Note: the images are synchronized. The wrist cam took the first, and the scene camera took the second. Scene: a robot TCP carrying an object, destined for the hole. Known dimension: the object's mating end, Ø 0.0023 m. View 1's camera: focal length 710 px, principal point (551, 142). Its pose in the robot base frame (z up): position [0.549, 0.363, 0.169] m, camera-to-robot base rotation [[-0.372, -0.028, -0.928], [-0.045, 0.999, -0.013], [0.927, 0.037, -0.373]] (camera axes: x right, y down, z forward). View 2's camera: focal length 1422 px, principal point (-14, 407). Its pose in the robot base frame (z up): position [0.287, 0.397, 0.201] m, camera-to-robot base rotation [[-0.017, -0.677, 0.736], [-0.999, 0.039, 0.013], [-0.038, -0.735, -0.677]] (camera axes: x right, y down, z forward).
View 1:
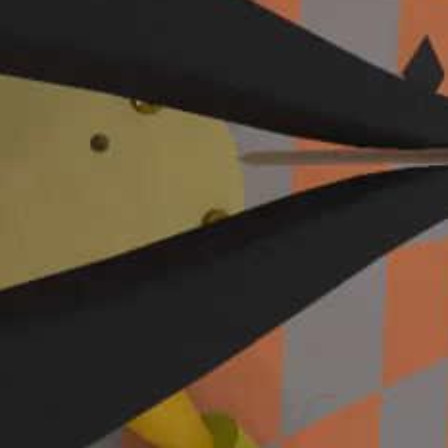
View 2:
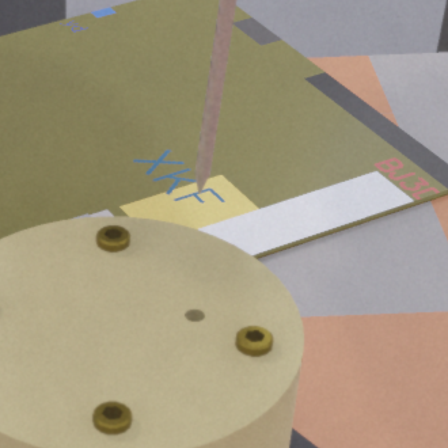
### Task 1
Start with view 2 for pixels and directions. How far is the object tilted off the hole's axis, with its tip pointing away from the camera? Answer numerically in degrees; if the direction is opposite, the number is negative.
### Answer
-1
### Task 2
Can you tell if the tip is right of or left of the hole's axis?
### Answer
left
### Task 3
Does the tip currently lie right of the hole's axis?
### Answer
no
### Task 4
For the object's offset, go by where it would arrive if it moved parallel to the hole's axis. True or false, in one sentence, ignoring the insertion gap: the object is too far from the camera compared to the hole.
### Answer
False, it is not too far from the camera.
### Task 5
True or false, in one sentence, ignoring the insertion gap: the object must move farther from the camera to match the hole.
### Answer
True, it must move farther from the camera.
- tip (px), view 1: (237, 159)
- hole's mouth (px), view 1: (99, 143)
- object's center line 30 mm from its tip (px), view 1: (398, 155)
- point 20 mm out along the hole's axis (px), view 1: (187, 147)
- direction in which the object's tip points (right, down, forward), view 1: [-0.93, 0.02, 0.37]
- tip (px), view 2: (199, 193)
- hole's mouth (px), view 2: (194, 315)
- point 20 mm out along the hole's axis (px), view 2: (202, 213)
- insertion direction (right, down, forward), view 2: [0.04, 0.73, 0.68]
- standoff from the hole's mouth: 26 mm
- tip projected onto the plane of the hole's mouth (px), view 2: (189, 330)
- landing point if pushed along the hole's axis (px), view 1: (120, 152)
